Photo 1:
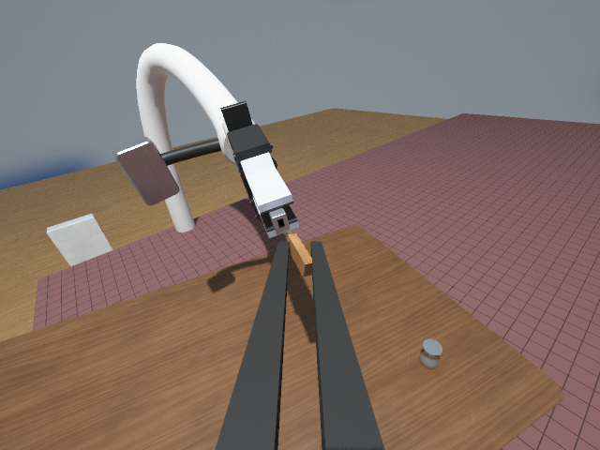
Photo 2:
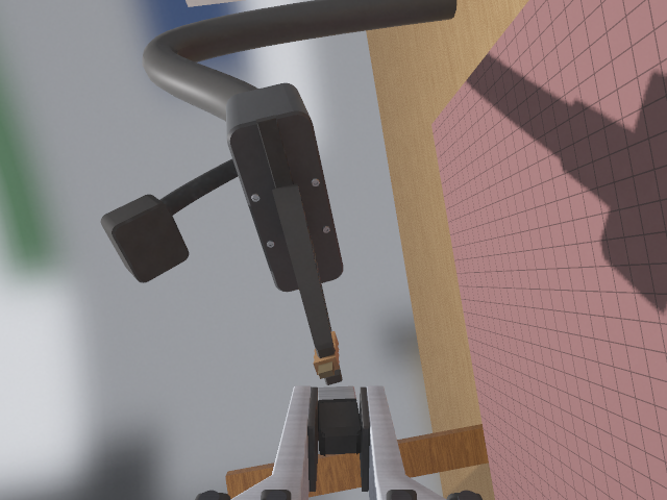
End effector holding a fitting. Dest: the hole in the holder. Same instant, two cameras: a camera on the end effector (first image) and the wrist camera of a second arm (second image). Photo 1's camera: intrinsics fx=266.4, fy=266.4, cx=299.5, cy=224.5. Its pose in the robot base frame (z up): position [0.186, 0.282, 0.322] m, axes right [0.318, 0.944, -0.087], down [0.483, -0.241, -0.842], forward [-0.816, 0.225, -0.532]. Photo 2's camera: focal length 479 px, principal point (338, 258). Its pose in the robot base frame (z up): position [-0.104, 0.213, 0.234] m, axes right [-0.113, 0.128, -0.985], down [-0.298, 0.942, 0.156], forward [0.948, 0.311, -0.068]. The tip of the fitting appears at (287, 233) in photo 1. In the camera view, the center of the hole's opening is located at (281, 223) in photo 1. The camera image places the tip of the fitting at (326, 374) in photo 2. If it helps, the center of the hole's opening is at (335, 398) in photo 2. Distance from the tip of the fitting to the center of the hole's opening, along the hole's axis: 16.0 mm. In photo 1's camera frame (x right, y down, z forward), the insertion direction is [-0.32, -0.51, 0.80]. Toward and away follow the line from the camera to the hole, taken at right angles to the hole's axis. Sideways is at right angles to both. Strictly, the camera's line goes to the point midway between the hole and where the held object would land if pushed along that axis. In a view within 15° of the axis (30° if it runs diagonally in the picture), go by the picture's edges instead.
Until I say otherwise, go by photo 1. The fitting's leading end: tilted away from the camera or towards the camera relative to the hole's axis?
Towards
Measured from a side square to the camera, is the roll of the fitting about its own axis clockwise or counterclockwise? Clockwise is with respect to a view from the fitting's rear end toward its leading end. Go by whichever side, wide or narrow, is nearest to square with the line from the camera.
Clockwise
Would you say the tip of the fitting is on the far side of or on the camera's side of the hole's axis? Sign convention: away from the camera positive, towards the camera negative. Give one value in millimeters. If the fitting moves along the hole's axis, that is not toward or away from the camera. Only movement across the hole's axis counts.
-2.4
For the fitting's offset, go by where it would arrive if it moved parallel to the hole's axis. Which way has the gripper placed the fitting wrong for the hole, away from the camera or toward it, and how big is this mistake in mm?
Toward the camera, 2.4 mm.
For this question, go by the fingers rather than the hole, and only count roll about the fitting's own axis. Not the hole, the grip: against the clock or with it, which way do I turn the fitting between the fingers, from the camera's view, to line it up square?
against
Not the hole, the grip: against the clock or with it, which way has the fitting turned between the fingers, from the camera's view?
with
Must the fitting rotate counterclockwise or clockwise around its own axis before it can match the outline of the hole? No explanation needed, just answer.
Counterclockwise
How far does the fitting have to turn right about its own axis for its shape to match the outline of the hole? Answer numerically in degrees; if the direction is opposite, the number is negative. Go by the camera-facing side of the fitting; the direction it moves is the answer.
-17
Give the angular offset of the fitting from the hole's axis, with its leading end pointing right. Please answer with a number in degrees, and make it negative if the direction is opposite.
-2
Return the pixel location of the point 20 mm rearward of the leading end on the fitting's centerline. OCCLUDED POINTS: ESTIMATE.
(299, 254)
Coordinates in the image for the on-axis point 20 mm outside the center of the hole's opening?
(290, 240)
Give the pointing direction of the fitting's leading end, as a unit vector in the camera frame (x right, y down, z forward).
[-0.37, -0.55, 0.75]
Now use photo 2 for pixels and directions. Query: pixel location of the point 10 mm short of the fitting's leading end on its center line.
(326, 362)
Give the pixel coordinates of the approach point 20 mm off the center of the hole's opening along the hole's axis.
(331, 368)
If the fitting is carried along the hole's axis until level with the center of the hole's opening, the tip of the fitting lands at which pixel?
(328, 399)
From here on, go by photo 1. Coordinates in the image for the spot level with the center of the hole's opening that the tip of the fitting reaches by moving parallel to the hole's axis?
(280, 220)
